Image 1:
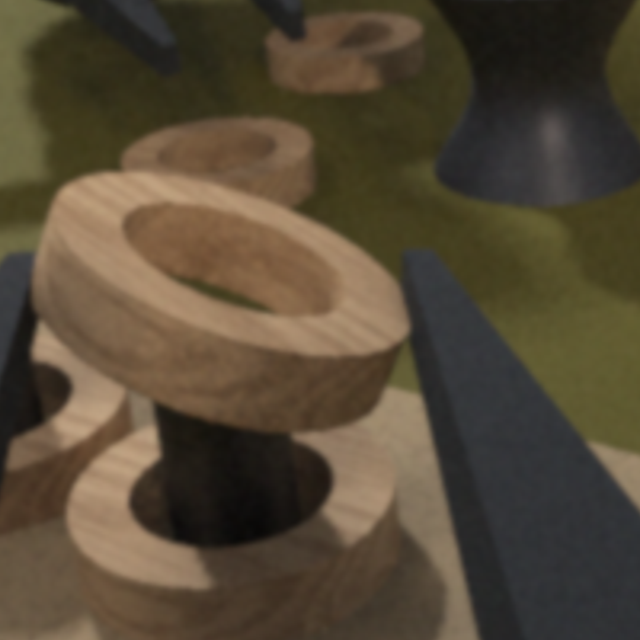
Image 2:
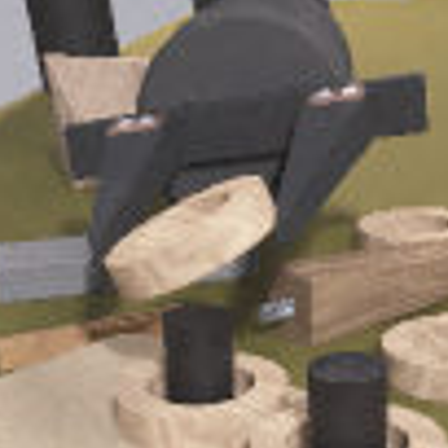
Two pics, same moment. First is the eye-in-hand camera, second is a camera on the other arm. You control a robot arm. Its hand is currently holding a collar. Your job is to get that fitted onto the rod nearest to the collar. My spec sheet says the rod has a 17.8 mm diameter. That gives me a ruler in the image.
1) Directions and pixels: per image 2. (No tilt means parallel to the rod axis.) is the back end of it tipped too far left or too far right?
left
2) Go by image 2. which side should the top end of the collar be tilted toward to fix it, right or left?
right
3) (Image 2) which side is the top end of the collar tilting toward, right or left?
left
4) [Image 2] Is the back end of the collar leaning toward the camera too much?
No
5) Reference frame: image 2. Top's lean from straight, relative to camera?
3° away from the camera.
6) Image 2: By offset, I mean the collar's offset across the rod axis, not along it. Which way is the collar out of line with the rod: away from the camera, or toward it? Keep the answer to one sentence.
It is out of line away from the camera.
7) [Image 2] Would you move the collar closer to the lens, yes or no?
Yes
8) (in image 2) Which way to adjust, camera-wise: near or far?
Near.
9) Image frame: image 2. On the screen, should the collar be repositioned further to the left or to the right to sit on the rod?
It should be repositioned further to the left.
